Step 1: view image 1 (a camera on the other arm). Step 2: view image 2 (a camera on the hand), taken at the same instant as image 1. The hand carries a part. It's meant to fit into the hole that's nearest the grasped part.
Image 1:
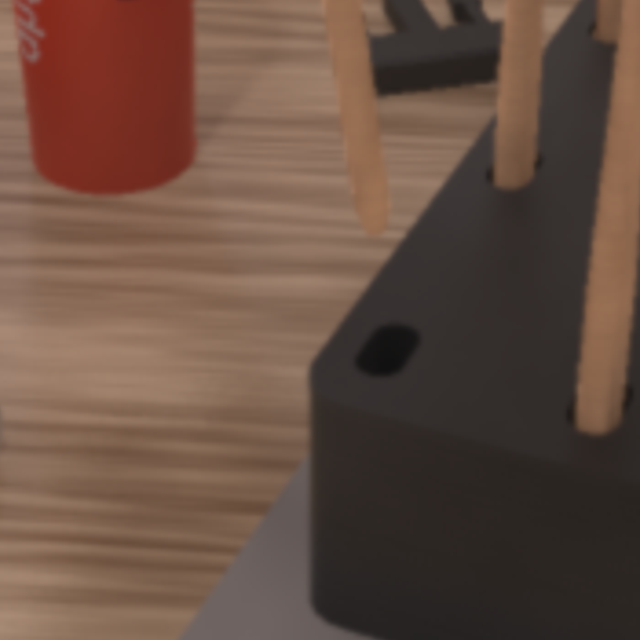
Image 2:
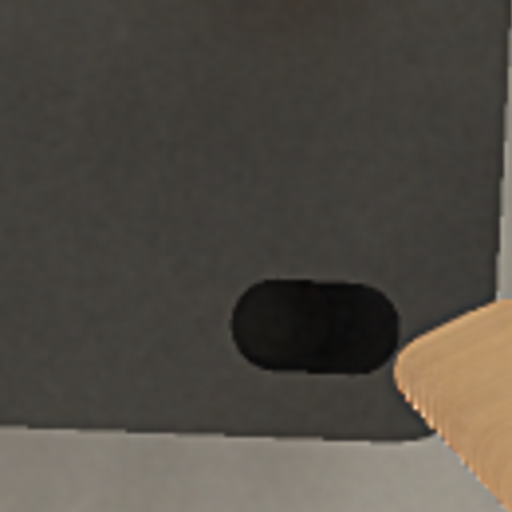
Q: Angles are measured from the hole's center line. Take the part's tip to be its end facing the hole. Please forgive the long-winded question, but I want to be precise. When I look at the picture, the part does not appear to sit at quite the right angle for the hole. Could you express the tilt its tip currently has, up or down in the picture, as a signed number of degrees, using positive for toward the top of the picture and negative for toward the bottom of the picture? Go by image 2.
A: +9°
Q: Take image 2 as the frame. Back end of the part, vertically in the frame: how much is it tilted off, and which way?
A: 9°, down
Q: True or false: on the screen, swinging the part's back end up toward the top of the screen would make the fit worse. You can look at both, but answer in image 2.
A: False
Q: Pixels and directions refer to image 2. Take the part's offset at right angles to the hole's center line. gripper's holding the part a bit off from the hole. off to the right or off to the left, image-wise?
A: to the right
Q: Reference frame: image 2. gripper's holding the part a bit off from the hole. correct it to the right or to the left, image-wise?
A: to the left
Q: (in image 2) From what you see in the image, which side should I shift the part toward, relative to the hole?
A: The left
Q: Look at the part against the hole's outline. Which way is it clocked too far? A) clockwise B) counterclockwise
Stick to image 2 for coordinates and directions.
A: B
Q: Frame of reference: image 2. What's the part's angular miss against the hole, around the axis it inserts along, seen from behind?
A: 29 degrees counterclockwise
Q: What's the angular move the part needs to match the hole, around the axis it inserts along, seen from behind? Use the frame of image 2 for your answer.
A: 29 degrees clockwise
